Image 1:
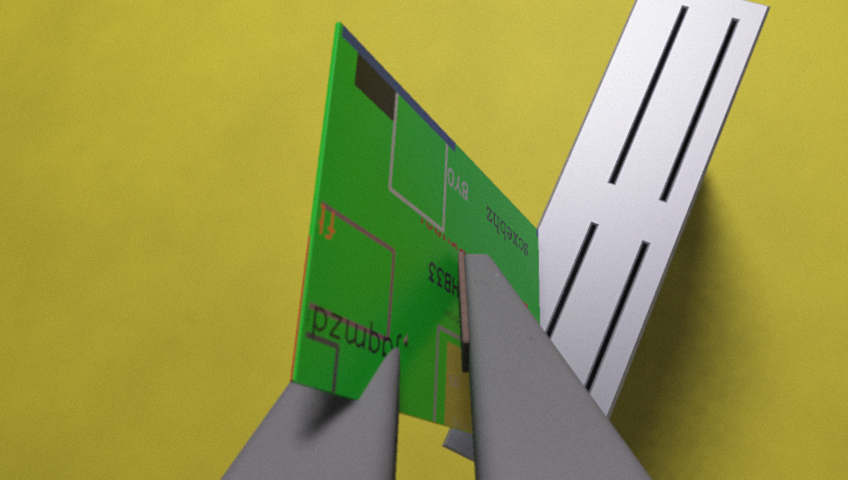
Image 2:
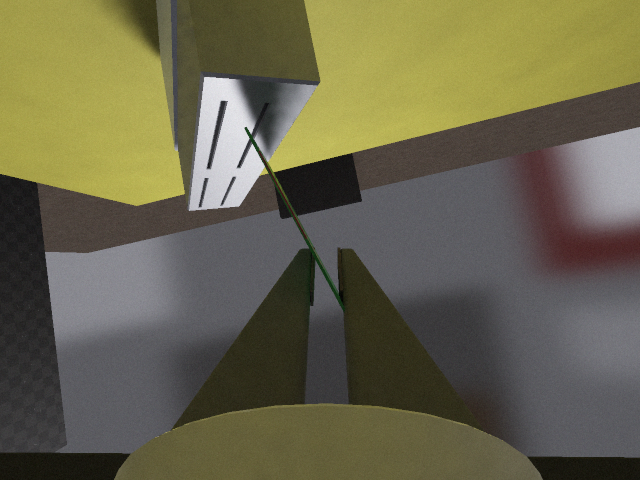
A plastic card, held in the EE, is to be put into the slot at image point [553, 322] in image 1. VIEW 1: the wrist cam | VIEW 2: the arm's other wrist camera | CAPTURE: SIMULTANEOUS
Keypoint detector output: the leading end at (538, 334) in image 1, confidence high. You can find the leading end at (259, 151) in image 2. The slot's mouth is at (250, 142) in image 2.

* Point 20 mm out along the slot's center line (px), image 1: (551, 307)
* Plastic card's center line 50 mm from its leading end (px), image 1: (441, 267)
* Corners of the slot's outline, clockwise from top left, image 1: (590, 227), (595, 229), (514, 422), (509, 419)
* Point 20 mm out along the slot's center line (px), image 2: (259, 191)
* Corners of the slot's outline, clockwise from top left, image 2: (265, 105), (268, 105), (240, 167), (237, 167)
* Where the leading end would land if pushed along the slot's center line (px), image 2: (257, 136)
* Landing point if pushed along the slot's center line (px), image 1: (539, 338)
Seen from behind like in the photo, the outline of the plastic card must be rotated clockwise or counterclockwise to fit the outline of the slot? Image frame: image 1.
clockwise
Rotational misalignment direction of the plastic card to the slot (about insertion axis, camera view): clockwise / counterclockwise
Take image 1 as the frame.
counterclockwise
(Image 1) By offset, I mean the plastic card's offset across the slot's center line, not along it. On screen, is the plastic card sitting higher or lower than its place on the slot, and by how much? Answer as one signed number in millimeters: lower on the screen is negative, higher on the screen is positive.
-3.9 mm
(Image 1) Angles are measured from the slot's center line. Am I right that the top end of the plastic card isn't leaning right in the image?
Yes
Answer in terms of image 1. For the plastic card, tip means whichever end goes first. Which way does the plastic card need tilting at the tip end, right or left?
Left
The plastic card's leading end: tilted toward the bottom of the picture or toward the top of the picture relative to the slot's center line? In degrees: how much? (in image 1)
Down, 7°
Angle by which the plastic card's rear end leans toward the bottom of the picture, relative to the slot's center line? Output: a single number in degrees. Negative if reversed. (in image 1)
-7
